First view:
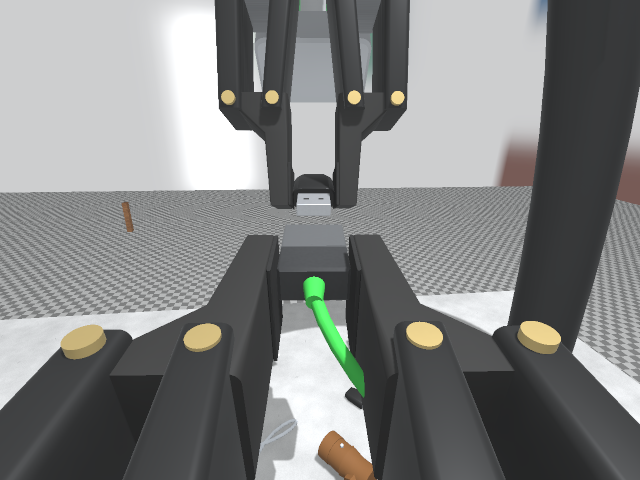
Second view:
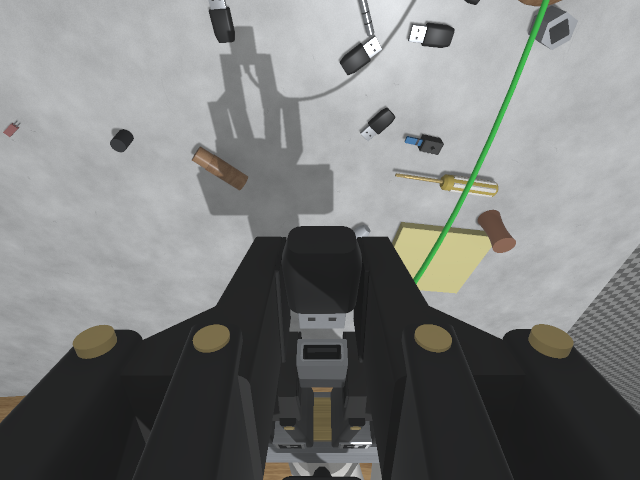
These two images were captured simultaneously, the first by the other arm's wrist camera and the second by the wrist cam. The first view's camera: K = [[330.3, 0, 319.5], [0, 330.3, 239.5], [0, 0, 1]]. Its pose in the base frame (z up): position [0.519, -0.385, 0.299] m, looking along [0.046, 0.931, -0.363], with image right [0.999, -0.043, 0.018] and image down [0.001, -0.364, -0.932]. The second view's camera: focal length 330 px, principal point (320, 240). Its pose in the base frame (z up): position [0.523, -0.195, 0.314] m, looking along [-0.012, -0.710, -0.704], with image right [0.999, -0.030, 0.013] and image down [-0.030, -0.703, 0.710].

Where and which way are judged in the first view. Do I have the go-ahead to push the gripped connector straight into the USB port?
Yes. It's lined up and straight, so guide it straight in.

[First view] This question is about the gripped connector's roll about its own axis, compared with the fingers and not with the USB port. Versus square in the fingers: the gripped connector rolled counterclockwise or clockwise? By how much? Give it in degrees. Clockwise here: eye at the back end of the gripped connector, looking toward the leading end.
0 degrees
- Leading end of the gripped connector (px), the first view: (313, 210)
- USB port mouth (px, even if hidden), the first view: (313, 238)
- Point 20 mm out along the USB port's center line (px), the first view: (313, 212)
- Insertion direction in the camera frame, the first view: [0.02, 0.45, -0.89]
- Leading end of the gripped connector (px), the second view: (322, 320)
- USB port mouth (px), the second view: (322, 352)
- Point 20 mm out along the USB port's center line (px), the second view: (322, 324)
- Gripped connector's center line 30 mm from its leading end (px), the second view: (321, 254)
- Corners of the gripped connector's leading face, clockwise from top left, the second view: (300, 313), (343, 313), (344, 328), (299, 328)
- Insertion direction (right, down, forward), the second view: [0.01, 0.64, 0.77]
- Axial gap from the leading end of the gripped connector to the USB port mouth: 22.4 mm
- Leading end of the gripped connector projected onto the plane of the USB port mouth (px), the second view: (322, 352)
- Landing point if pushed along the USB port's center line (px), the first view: (313, 238)
